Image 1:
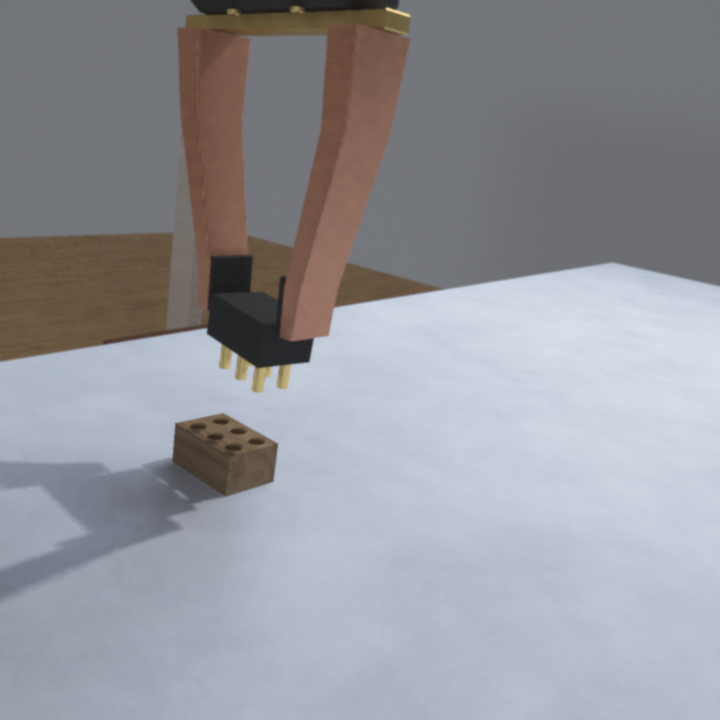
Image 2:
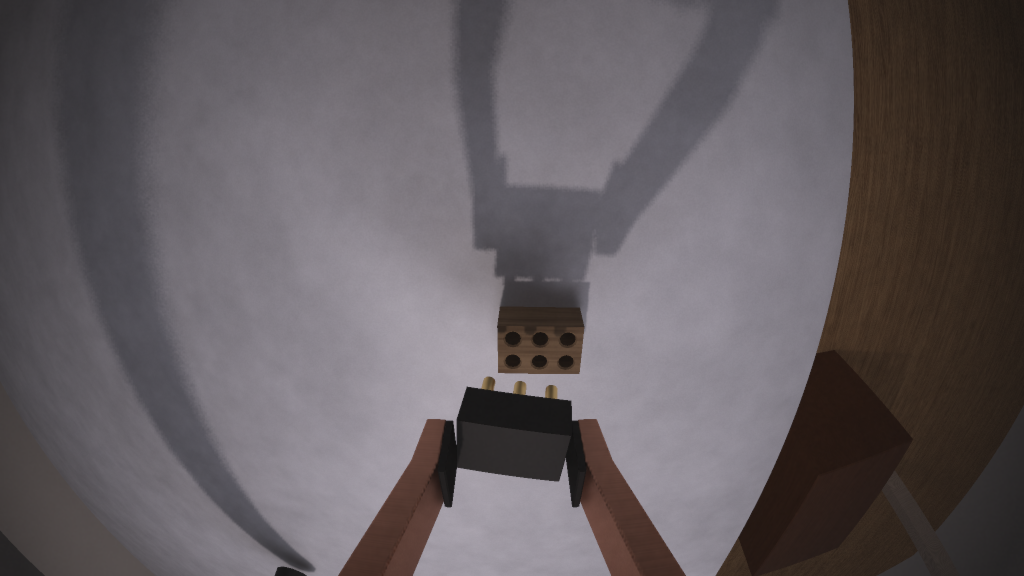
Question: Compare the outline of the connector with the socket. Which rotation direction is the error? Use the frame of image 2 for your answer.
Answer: Clockwise
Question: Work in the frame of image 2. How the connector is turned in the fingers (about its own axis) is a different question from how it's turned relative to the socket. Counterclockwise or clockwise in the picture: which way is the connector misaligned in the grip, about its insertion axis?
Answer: clockwise
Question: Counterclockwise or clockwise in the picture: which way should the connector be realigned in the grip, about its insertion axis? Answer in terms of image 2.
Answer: counterclockwise
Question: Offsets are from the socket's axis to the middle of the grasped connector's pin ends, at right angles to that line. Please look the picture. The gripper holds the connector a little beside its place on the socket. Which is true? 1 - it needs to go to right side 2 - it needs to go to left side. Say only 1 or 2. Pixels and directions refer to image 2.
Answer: 1
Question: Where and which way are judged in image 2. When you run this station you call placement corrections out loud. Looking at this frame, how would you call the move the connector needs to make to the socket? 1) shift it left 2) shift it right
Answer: 2
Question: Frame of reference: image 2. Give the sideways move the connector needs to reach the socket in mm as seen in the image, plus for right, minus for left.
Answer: +8.7 mm
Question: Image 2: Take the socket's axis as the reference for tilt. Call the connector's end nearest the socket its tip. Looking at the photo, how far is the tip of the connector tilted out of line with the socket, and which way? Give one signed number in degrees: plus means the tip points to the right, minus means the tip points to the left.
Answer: 3.9°
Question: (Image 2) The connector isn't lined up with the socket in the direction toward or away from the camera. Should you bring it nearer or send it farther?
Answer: Nearer
